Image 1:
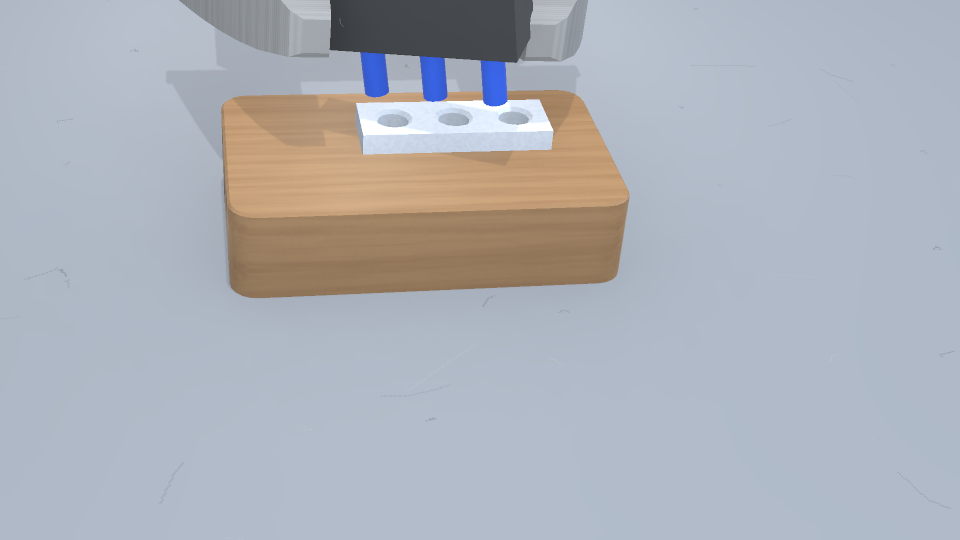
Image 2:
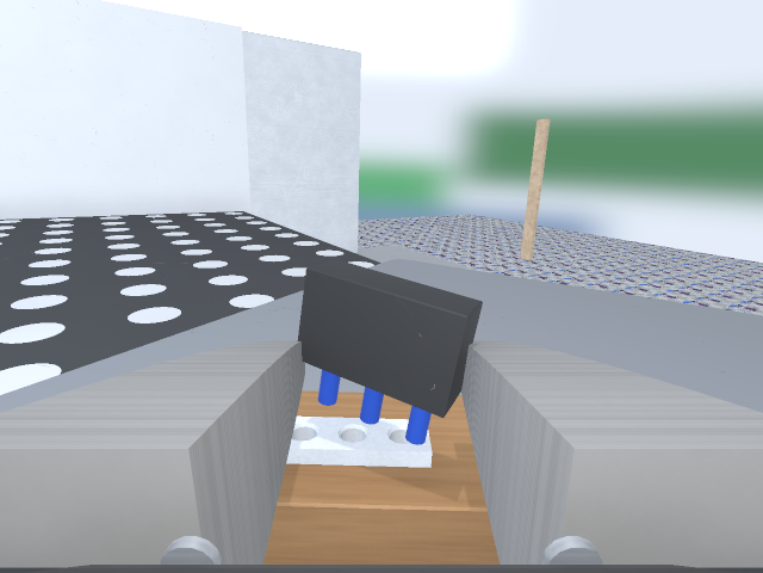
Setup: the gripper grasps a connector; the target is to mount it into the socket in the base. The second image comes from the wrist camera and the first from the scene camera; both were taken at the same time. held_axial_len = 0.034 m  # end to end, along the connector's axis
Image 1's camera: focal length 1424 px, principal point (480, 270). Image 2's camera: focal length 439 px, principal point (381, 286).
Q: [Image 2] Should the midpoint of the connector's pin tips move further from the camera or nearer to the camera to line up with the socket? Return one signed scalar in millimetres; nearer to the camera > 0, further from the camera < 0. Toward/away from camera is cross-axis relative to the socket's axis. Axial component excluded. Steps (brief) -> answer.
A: Image 2: leading end at (369, 418), socket at (353, 432)
Image 1: leading end at (435, 96), socket at (454, 116)
Let g be the gap along the axis, d the offset away from image 2's camera, and s the offset to the right in image 2
s ≈ 3.8 mm
In image 2 it looks 3.3 mm out along the axis: 0.82 g + 0.57 d - 0.01 s = 3.3
In image 1 it looks 3.7 mm out along the axis: 0.88 g - 0.46 d - 0.11 s = 3.7
Solving: g = 4.4 mm, d = -0.5 mm
Final answer: -0.5
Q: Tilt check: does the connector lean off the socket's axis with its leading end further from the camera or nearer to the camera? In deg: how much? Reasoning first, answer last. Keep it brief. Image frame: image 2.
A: If it were straight, the connector would be seen about 57° from end-on
It's seen about 57° from end-on
Its tail end leans 57 - 57 = 0°
Final answer: 0°
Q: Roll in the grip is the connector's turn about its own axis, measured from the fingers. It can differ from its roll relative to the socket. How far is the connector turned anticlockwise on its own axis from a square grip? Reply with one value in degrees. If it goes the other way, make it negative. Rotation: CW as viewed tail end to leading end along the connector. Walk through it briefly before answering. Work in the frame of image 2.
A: Across its leading end, its midline runs from (320, 397) to (423, 442)
Square in the fingers, that would run from (310, 410) to (427, 426)
So it's rolled about 26° clockwise
Final answer: -26
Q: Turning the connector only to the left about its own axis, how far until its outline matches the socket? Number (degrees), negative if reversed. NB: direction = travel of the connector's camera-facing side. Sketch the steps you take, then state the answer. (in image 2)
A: Across its leading end, its midline runs from (320, 397) to (423, 442)
Matched to the socket, that would run from (310, 410) to (427, 426)
So it's rolled about 26° to the left
Final answer: -26
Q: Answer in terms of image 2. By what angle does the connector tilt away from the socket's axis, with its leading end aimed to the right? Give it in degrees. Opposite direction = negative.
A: -7
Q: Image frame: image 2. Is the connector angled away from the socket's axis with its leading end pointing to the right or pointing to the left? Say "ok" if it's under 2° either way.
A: left
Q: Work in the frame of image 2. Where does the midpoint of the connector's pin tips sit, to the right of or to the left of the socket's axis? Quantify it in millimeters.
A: right, 3.8 mm
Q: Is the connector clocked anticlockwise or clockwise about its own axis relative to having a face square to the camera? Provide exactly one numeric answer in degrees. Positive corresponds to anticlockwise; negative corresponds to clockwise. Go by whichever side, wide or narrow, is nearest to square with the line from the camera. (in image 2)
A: -21
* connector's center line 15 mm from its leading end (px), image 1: (429, 24)
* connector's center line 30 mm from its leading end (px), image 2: (390, 301)
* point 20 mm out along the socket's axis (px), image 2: (354, 357)
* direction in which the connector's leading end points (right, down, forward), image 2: [-0.16, 0.94, 0.29]
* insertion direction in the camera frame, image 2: [-0.03, 0.96, 0.28]
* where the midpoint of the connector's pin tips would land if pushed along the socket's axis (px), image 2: (369, 434)
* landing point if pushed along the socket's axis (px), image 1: (434, 116)
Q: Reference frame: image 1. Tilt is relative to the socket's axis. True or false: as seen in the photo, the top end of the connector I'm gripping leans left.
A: True
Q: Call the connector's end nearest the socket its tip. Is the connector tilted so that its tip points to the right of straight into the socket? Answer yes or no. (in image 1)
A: yes
